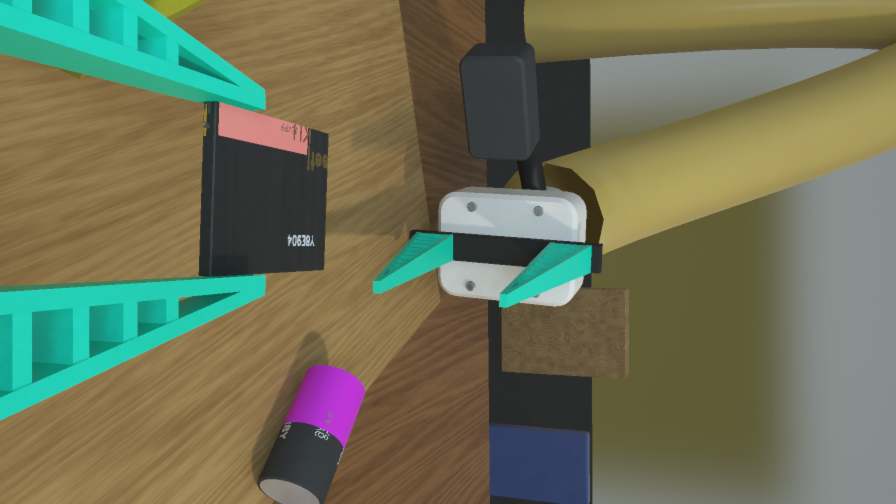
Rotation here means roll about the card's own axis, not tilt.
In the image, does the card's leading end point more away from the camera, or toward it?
Away
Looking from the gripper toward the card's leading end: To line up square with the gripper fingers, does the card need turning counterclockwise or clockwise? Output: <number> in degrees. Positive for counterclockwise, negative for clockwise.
2
